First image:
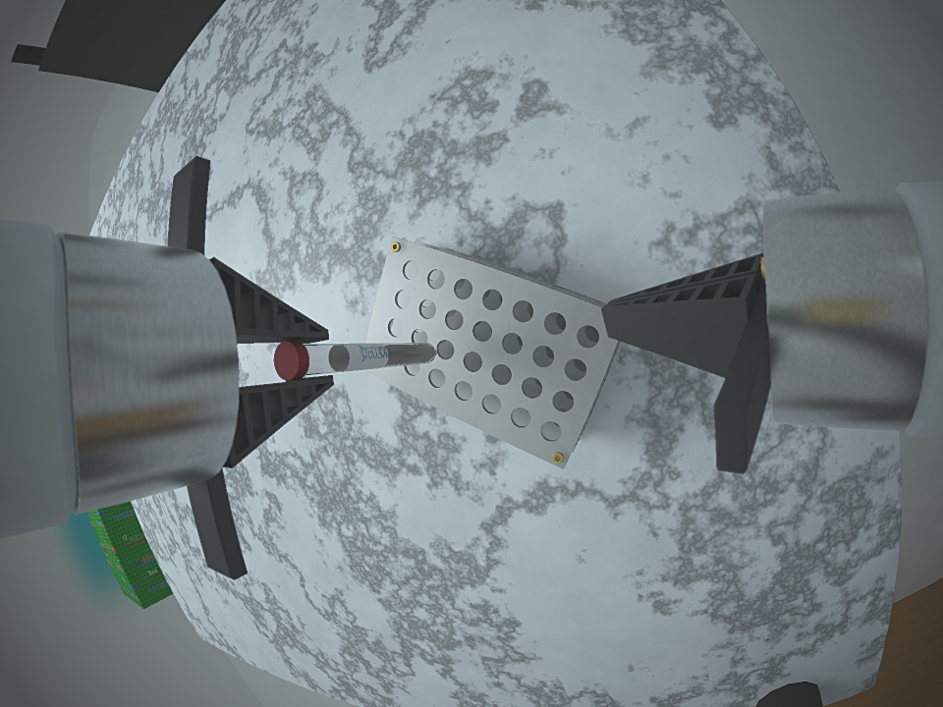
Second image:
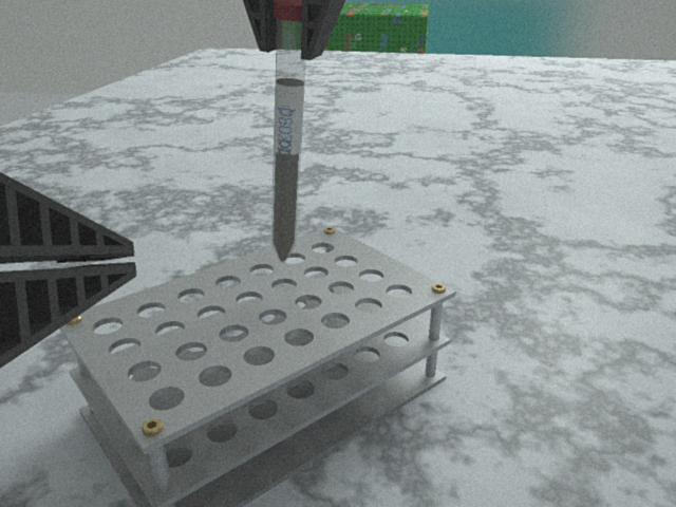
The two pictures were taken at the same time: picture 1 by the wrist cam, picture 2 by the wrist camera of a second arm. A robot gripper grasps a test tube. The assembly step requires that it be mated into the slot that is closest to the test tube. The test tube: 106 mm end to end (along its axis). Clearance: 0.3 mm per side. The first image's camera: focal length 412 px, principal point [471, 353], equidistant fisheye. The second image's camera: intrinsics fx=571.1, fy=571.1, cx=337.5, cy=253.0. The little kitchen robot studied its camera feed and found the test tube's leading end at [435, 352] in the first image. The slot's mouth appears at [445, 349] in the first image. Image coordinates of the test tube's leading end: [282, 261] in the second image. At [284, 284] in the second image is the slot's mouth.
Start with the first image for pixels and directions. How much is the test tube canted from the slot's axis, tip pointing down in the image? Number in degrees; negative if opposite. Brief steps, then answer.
Tip at [435, 352]
50 mm back along its center line: [381, 355]
If it were straight, that would be at [379, 367]
The difference has a component of 11.3 px up in the image
At about 2.26 px/mm, that's 11.3 / 2.26 = 5.0 mm
Its back end leans asin(5.0 / 50) = 6° that way, so its tip points down in the image
Final answer: 6

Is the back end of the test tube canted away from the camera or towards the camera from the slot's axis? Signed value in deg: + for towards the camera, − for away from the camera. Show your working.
If it were straight, the test tube would be seen about 31° from end-on
It's seen about 28° from end-on
Its back end leans 31 - 28 = 3° towards the camera, so its tip points away from the camera
Final answer: 3
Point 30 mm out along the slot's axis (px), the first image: [417, 357]
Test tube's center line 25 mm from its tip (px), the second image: [284, 211]
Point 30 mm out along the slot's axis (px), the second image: [281, 224]
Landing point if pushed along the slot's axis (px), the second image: [283, 285]
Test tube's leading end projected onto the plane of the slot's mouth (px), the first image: [445, 349]

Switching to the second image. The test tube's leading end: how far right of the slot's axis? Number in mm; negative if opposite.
-0.1
